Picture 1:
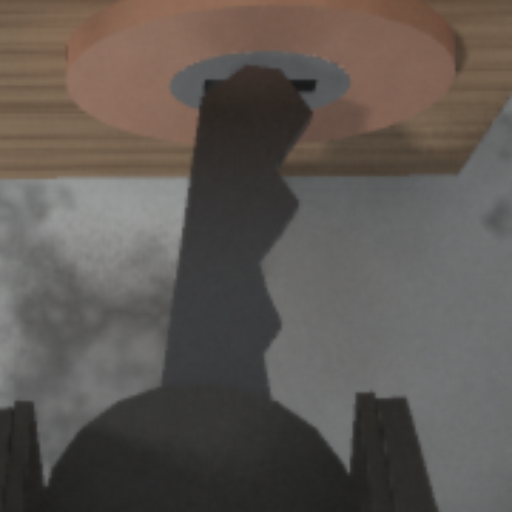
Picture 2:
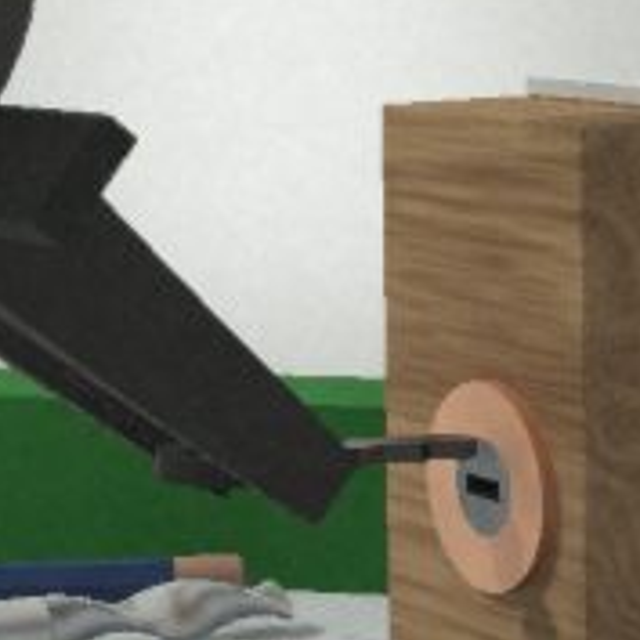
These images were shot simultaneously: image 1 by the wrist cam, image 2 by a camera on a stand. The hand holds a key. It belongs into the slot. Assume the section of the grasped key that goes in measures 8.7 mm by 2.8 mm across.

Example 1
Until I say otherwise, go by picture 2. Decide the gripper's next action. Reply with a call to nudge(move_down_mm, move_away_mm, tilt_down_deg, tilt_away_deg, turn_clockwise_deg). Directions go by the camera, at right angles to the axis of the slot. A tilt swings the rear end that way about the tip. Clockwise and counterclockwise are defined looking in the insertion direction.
nudge(6.3, 1.1, 2, -8, 1)
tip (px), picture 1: (262, 73)
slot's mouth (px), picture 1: (259, 85)
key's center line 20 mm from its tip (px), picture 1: (228, 327)
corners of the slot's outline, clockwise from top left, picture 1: (204, 79), (317, 78), (314, 92), (203, 93)
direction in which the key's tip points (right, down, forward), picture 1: [0.13, -0.98, 0.12]
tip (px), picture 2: (473, 445)
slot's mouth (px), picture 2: (483, 487)
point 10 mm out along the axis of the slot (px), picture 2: (424, 493)
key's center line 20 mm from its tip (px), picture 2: (345, 454)
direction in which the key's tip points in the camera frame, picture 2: [0.98, -0.05, 0.18]
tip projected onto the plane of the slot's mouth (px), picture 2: (481, 444)
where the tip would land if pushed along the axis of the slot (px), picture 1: (262, 55)
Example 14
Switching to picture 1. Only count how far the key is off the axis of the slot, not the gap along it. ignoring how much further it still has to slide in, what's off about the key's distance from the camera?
it's too close
